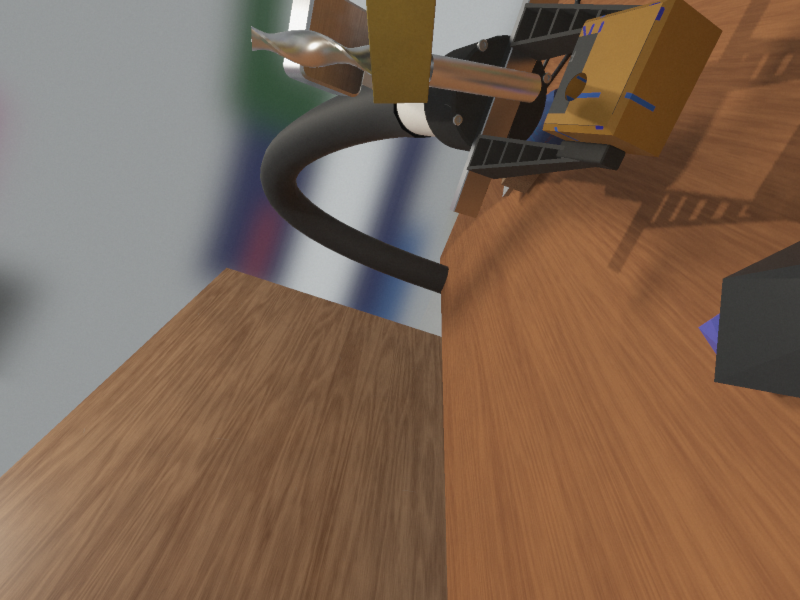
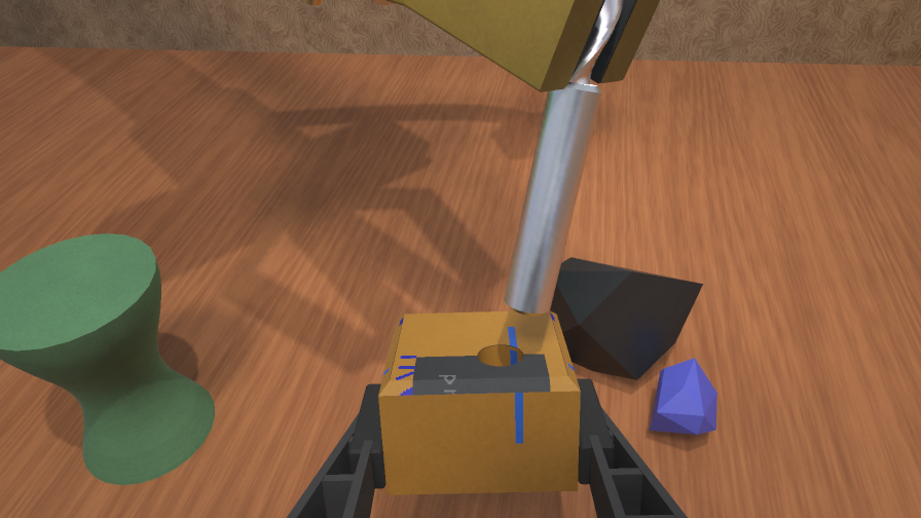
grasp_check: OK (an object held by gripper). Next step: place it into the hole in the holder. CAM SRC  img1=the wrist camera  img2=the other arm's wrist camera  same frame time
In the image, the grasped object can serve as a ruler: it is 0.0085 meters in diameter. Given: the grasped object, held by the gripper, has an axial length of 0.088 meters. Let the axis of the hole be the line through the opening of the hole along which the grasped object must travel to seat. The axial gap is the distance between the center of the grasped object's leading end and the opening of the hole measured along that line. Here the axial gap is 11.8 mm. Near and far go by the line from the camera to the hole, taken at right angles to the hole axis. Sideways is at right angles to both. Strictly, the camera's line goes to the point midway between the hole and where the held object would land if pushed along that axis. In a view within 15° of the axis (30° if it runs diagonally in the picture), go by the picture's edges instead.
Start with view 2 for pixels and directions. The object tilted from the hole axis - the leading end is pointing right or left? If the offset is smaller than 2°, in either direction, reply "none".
Left
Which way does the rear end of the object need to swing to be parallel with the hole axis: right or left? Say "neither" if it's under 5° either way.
Left
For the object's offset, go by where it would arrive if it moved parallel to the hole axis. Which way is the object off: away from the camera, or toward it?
toward
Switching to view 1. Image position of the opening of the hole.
(575, 87)
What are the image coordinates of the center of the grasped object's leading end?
(534, 88)
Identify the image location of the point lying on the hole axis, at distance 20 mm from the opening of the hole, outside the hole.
(529, 62)
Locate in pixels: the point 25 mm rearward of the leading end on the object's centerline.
(468, 77)
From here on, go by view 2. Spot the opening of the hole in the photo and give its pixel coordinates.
(500, 355)
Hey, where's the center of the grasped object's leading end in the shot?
(525, 307)
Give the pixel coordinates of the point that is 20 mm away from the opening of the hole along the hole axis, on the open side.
(498, 256)
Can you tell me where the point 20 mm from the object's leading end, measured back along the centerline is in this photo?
(550, 200)
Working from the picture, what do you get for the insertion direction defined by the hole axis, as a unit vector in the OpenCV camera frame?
[0.03, 0.94, 0.33]
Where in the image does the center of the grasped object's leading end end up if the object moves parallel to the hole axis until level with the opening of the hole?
(526, 366)
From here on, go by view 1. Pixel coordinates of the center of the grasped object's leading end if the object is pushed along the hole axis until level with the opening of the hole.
(560, 101)
